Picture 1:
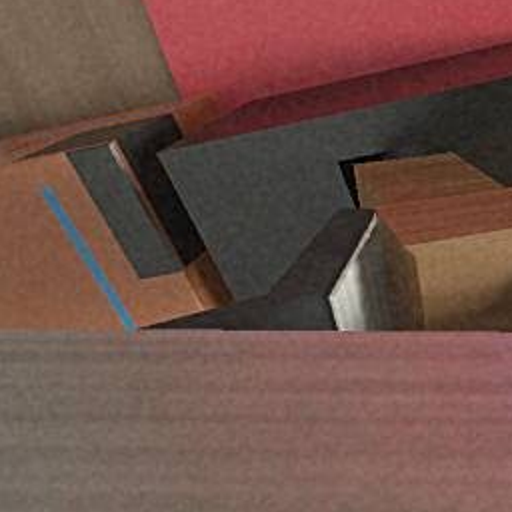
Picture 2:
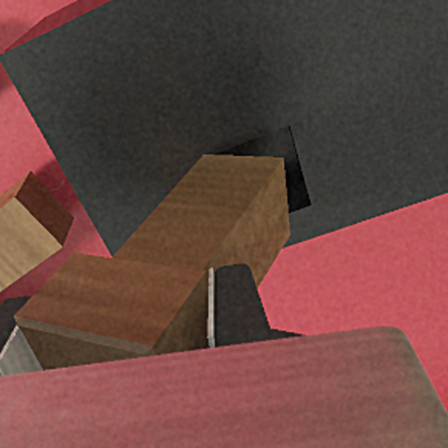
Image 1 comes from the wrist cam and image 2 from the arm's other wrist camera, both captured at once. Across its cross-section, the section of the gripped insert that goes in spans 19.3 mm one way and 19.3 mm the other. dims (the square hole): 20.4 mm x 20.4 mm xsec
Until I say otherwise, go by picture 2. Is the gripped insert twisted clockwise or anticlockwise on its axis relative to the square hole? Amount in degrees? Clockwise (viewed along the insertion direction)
clockwise, 12 degrees
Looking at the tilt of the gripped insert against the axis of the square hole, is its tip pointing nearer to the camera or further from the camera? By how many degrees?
nearer, 4 degrees
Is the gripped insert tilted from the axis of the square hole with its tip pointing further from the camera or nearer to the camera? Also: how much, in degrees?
nearer, 4 degrees
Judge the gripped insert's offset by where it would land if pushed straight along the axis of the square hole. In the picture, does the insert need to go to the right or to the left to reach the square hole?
It needs to go to the right.
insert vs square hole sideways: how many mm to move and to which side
3.1 mm, right
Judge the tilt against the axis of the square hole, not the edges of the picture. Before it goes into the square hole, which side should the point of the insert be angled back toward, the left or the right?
It should be angled back toward the left.
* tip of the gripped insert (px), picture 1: [411, 206]
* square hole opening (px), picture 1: [402, 198]
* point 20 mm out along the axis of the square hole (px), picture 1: [375, 238]
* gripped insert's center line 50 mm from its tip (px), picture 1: [492, 295]
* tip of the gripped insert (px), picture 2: [247, 195]
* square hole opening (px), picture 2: [259, 182]
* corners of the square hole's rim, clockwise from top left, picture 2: [204, 158], [289, 124], [311, 205], [233, 232]
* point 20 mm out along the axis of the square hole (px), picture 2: [266, 221]
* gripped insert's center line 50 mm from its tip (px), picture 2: [141, 340]
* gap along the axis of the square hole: 5.3 mm
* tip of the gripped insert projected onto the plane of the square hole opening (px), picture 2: [246, 186]
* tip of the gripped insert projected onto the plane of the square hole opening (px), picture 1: [416, 197]
